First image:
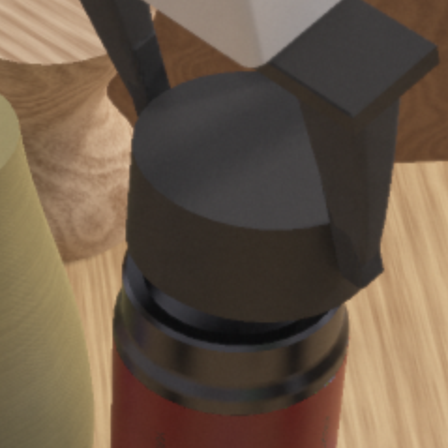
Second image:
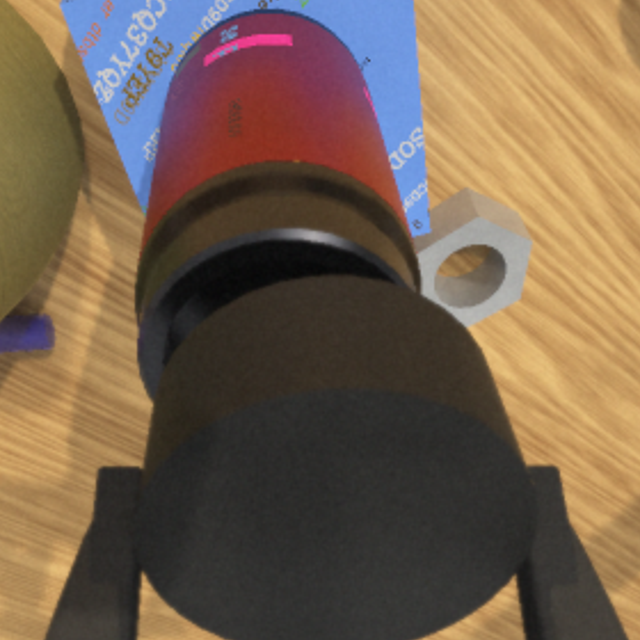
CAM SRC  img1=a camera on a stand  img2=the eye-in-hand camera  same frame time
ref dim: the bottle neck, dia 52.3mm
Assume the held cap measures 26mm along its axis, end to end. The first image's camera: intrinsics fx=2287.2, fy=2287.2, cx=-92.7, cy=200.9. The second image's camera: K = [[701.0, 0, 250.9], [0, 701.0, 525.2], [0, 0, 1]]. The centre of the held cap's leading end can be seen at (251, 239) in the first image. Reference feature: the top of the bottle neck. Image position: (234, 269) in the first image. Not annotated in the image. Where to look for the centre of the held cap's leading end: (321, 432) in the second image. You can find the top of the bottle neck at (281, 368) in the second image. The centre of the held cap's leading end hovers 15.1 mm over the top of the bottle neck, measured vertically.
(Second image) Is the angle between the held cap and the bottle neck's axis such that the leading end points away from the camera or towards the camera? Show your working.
Leading end at (321, 432)
20 mm back along its center line: (328, 517)
If it were straight, that would be at (330, 523)
The difference has a component of 5.6 px towards the camera
At about 4.12 px/mm, that's 5.6 / 4.12 = 1.4 mm
Its tail end leans asin(1.4 / 20) = 4° that way, so its leading end points away from the camera
Answer: away
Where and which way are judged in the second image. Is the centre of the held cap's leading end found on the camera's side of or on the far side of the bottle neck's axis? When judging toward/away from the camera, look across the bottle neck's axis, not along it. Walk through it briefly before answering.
The second image: leading end at (321, 432), bottle neck at (281, 368)
The first image: leading end at (251, 239), bottle neck at (234, 269)
Let g be the gap along the axis, d the offset away from the second image's camera, and s the offset to the right in the second image
s ≈ 6.1 mm
In the second image it looks 11.0 mm out along the axis: 0.63 g + 0.78 d - 0.03 s = 11.0
In the first image it looks 7.1 mm out along the axis: 0.72 g - 0.54 d - 0.43 s = 7.1
Solving: g = 15.1 mm, d = 2.1 mm
Answer: far side
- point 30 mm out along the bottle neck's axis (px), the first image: (240, 173)
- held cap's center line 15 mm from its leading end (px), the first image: (257, 187)
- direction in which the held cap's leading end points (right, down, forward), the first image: [0.01, 0.78, 0.63]
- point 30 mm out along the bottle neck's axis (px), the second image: (288, 492)
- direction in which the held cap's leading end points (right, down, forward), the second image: [0.01, -0.74, 0.68]
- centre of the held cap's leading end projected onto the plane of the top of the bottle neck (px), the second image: (315, 374)
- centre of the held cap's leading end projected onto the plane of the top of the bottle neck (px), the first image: (248, 286)
